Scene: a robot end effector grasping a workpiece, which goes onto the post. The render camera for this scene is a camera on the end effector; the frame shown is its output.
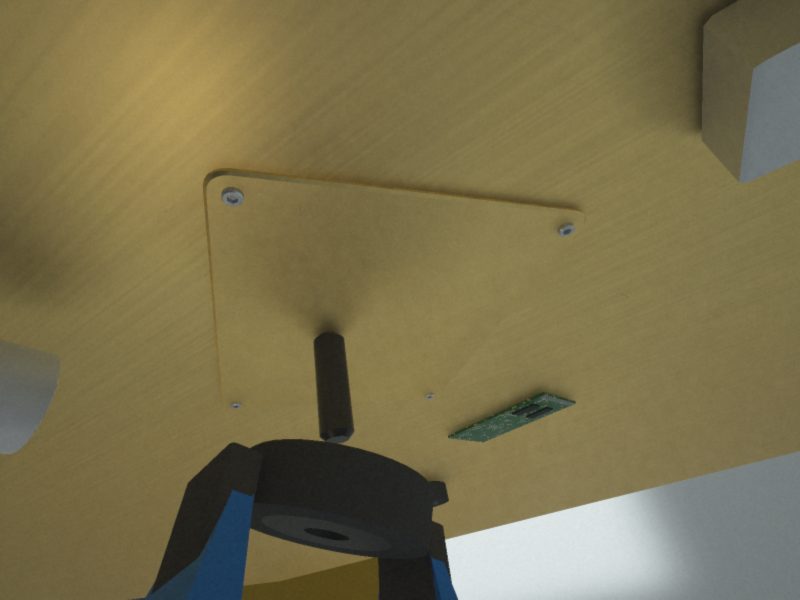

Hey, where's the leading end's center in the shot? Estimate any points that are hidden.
[340, 475]
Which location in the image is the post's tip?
[337, 440]
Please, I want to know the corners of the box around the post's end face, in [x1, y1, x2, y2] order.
[325, 436, 349, 444]
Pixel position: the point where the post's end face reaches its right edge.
[349, 438]
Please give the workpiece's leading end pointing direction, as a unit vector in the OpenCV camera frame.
[0.15, -0.77, 0.62]
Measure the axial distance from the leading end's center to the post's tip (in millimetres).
9.5 mm
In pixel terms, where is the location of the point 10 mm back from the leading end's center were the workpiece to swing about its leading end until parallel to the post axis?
[343, 517]
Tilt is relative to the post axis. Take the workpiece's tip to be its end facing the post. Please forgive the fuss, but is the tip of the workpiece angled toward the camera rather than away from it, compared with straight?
No
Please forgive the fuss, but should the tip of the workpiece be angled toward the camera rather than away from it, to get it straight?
Yes
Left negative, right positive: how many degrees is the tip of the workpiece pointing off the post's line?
19°
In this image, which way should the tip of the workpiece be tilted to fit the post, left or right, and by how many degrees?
Left, 19 degrees
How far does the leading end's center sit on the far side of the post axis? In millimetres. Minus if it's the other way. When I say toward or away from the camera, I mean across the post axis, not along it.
-0.1
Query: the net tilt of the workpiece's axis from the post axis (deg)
19°
